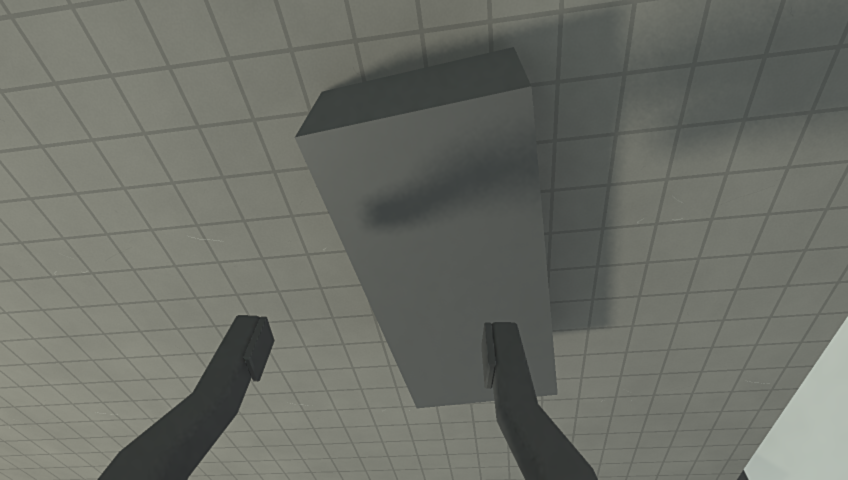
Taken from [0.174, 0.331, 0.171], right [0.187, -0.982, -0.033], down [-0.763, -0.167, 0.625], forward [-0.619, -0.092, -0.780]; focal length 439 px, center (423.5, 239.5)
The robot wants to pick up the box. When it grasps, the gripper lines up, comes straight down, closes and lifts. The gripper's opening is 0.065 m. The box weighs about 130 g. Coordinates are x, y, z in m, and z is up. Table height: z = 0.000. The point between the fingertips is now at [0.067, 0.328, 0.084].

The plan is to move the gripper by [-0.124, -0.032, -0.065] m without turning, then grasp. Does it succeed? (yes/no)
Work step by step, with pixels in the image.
Open fingertips: [363, 382] and [470, 385]
Their height above the table: 0.019 m
Way in: clear.
Between the pads: nothing. They close 0.005 m to the side of it.
Answer: no

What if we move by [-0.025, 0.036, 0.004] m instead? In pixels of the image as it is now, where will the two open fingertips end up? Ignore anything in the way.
[159, 368] and [355, 374]

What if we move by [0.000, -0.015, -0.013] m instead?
[327, 303] and [522, 308]

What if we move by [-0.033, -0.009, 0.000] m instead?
[298, 390] and [481, 396]

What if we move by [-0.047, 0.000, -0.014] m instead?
[285, 375] and [448, 380]

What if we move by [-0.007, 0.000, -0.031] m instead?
[297, 274] and [471, 278]

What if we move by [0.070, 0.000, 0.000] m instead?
[262, 115] and [574, 120]

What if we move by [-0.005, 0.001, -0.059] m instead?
[312, 225] and [467, 229]

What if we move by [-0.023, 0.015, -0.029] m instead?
[255, 302] and [423, 307]
